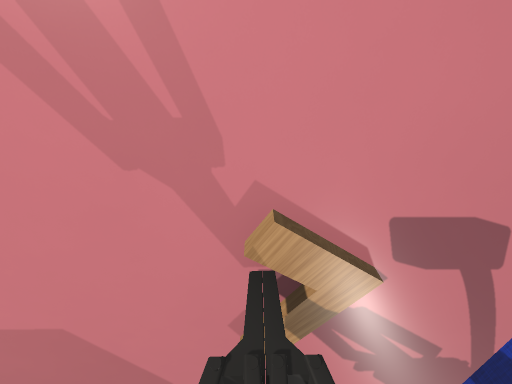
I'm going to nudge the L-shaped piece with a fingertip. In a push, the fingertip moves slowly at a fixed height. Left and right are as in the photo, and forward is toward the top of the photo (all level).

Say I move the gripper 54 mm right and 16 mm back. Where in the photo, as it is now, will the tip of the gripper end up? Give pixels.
(344, 293)

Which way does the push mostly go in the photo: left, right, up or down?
right

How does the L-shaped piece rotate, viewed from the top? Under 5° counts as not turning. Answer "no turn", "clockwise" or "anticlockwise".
clockwise

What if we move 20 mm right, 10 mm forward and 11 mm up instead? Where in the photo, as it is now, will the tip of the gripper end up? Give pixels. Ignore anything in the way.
(298, 281)

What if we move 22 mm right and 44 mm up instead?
(314, 360)

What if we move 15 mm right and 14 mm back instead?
(285, 291)
